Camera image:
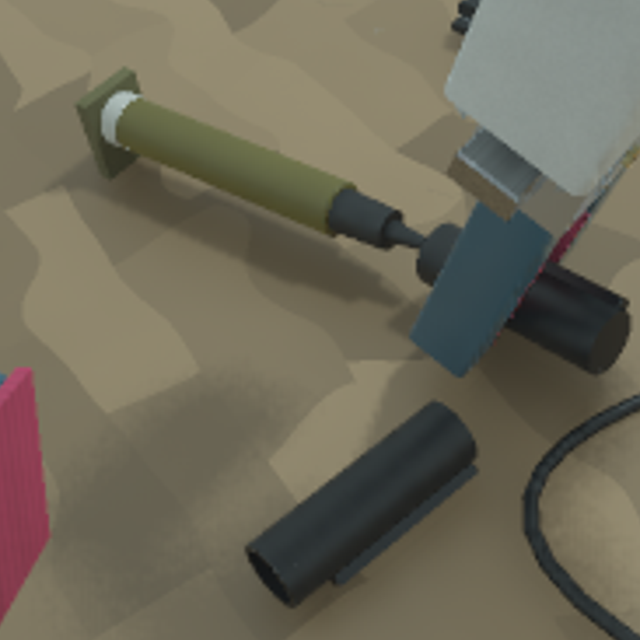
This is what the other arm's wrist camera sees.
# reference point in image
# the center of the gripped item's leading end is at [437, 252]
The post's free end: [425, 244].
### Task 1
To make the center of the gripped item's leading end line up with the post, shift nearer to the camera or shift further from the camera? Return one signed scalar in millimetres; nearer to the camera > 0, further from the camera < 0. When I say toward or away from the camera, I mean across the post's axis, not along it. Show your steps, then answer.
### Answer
Leading end at [437, 252], post at [425, 244]
Gap along the axis ≈ 3.0 mm
Pushed straight on, it lands at [427, 248]
Its miss has a component of 2.9 px further from the camera
Scale that way ≈ 2.06 px/mm
Offset = 2.9 / 2.06 = 1.4 mm
So: 1.4
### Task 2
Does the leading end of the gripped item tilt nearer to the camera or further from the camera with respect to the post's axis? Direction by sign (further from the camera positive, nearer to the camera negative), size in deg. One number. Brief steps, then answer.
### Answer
If it were straight, the gripped item would be seen about 62° from end-on
It's seen about 57° from end-on
Its tail end leans 62 - 57 = 5° nearer to the camera, so its leading end points further from the camera
So: 5
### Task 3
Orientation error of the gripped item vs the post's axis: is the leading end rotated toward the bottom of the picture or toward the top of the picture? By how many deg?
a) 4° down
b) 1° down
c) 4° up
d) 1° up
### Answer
c
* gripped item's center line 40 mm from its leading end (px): [574, 324]
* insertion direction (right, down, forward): [-0.80, -0.37, 0.46]
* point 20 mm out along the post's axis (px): [496, 274]
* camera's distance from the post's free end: 29.8 cm
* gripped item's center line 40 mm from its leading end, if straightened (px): [584, 314]
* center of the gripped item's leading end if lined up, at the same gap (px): [435, 249]
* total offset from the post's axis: 1.5 mm
